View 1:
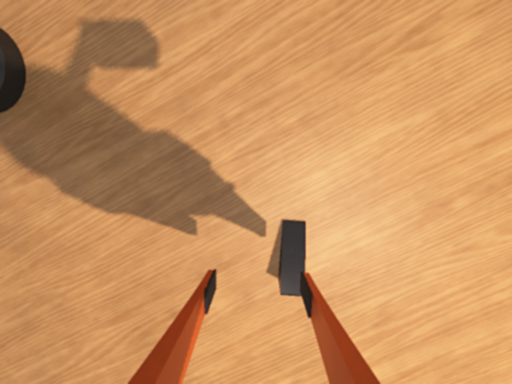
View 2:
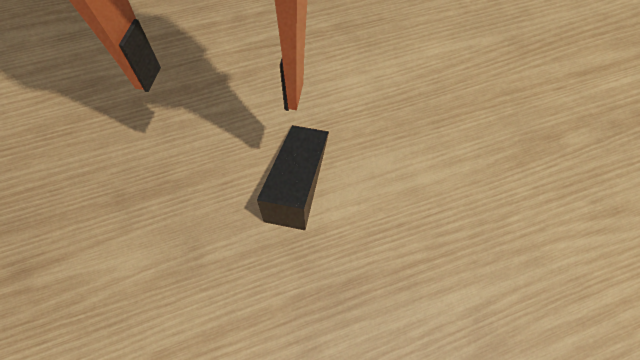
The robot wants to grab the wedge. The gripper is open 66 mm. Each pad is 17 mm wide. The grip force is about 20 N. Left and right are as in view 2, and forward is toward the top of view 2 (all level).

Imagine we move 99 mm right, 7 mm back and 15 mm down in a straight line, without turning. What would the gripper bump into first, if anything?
Nothing
